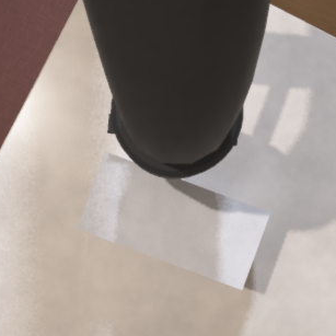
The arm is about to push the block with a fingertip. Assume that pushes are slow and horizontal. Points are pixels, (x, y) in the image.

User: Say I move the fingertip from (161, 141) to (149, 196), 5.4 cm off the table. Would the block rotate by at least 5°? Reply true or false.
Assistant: true
